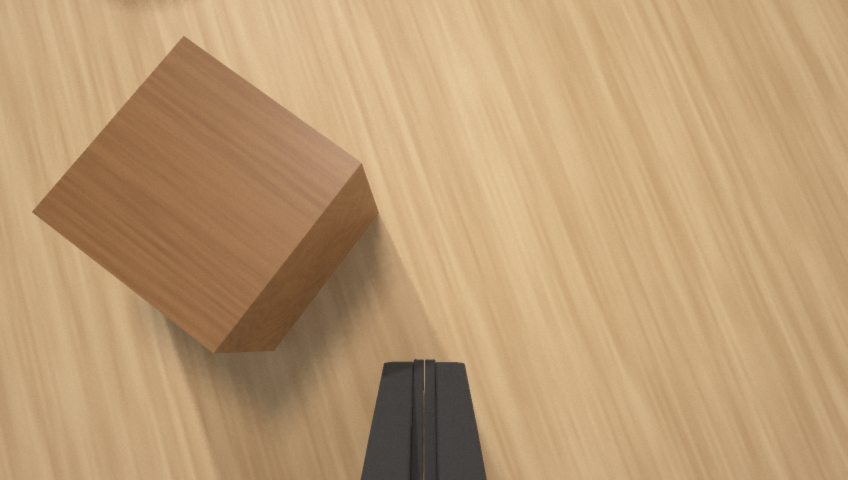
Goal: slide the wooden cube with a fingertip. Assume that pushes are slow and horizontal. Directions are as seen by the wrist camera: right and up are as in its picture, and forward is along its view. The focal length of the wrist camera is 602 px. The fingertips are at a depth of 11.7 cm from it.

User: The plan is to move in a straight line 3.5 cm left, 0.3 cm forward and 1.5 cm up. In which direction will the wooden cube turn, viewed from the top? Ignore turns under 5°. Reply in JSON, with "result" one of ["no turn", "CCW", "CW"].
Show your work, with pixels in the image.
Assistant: The push goes from (424, 377) to (247, 299).
In the image, it goes mostly left.
The center of mass is at (234, 212). Projected to the push's height, it's at (242, 218).
The push's line passes below the center of mass.
Pushing left, below the center of mass, turns it clockwise.
Answer: {"result": "CW"}

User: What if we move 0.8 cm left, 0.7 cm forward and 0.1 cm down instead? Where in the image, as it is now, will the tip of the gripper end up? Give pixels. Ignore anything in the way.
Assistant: (384, 372)

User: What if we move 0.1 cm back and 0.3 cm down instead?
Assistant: (424, 394)

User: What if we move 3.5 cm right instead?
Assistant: (602, 377)

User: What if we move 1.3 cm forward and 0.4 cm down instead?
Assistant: (422, 381)
